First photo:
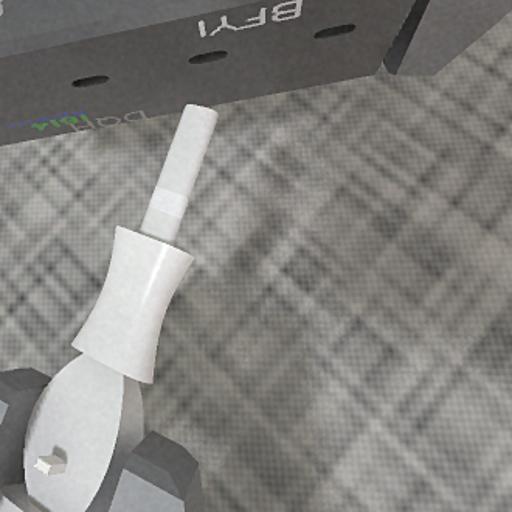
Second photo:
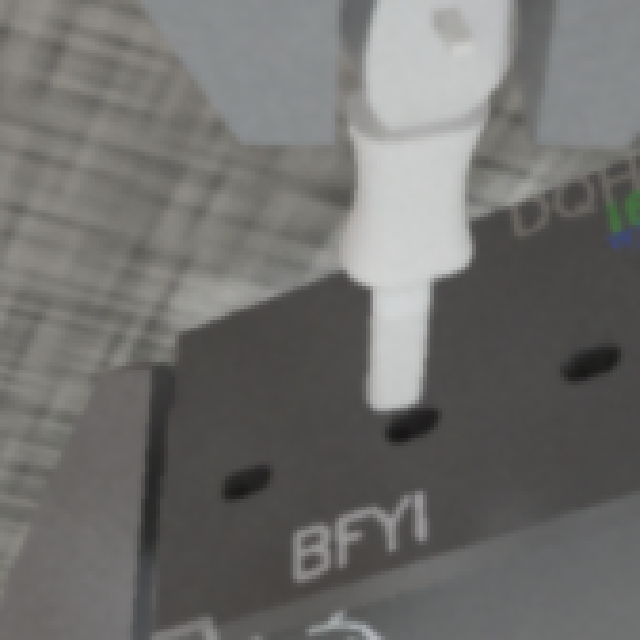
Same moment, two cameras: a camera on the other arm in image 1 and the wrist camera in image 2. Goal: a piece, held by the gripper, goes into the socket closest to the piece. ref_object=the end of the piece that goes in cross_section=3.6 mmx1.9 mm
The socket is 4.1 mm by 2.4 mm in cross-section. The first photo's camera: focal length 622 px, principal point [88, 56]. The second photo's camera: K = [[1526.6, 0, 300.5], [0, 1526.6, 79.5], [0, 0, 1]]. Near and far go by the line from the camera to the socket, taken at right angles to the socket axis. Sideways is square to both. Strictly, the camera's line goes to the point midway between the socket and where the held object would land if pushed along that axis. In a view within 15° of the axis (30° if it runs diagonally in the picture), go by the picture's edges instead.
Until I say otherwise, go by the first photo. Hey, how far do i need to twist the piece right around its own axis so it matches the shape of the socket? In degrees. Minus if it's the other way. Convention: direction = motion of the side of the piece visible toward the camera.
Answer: 15
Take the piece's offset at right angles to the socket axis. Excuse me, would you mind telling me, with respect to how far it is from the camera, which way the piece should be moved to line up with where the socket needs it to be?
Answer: Farther from the camera
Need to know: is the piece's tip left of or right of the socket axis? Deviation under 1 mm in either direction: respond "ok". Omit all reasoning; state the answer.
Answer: left
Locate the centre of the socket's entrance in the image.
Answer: [208, 57]
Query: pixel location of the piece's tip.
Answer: [202, 109]
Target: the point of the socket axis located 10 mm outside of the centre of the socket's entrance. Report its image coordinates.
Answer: [227, 144]
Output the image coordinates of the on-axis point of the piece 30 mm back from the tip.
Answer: [92, 414]
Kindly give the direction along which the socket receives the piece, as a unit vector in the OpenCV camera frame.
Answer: [-0.12, -0.91, 0.40]
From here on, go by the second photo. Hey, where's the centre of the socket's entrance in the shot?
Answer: [412, 424]
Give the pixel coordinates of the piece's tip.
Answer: [393, 396]
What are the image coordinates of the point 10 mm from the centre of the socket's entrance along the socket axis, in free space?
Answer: [346, 340]
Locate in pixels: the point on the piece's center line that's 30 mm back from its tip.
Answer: [422, 44]
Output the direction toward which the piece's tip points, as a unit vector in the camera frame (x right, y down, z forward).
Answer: [-0.01, 0.77, 0.64]
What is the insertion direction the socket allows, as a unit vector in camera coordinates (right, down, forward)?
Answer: [0.48, 0.69, 0.54]
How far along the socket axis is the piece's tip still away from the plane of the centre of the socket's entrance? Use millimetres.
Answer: 6.7 mm
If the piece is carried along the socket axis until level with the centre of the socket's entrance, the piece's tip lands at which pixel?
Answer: [437, 452]
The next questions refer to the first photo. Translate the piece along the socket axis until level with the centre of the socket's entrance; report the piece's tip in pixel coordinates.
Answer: [190, 50]
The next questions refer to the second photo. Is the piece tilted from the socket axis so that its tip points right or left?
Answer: left
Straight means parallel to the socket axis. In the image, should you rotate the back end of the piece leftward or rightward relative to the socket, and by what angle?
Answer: Leftward, 26°
